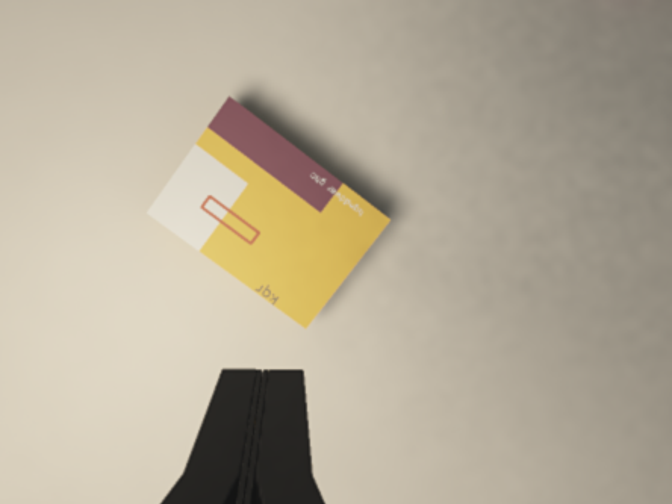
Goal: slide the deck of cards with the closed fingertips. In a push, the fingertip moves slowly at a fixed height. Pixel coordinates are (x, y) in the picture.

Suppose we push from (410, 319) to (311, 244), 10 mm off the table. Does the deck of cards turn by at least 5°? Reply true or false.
false
